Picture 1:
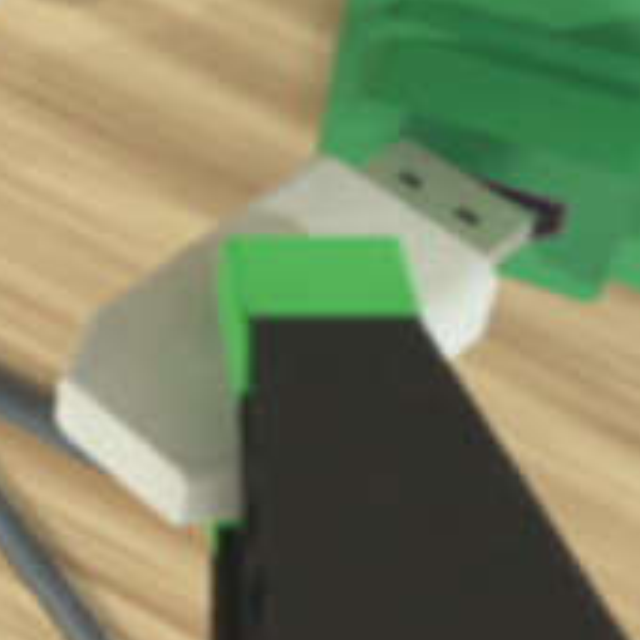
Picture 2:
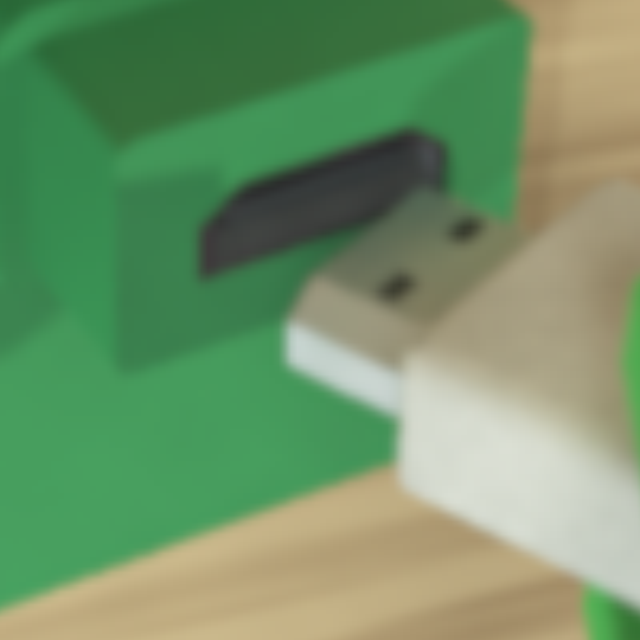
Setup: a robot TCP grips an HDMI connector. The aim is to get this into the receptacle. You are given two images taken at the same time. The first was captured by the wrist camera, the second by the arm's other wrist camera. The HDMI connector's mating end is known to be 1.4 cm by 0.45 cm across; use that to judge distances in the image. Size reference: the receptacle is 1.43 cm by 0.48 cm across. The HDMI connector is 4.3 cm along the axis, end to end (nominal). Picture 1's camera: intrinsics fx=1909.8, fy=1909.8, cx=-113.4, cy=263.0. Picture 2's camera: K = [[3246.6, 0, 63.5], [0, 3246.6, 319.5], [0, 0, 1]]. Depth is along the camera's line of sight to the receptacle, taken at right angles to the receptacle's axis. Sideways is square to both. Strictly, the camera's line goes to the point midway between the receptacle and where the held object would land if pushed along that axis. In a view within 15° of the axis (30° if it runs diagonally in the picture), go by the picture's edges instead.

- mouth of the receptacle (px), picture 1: (477, 202)
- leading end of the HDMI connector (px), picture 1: (465, 193)
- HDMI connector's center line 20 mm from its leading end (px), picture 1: (314, 305)
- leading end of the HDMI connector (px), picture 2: (364, 261)
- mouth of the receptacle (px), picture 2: (324, 196)
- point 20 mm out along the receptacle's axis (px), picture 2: (535, 421)
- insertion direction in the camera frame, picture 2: [-0.46, -0.58, 0.68]
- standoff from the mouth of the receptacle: 2.7 mm
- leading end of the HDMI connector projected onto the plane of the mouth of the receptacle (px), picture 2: (337, 233)
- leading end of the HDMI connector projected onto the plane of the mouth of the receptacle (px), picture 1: (473, 175)
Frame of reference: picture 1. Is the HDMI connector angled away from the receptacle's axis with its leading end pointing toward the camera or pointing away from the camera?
toward
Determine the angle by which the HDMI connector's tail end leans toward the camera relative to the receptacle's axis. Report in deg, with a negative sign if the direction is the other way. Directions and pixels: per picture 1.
-5
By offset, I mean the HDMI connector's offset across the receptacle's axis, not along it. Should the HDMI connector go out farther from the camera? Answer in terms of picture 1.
Yes
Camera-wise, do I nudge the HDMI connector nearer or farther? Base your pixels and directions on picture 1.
farther
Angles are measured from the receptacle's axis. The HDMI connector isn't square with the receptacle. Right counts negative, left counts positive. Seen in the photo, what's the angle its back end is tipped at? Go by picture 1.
22°
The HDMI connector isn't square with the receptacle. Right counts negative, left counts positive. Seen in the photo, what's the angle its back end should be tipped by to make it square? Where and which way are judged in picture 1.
-22°
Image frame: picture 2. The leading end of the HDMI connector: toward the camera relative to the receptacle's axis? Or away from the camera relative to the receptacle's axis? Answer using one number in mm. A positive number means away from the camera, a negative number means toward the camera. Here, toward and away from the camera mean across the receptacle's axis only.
+2.9
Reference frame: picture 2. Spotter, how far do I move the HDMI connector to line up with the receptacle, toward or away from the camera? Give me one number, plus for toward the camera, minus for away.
+2.9 mm
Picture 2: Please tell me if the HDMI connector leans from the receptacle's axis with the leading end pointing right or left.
left
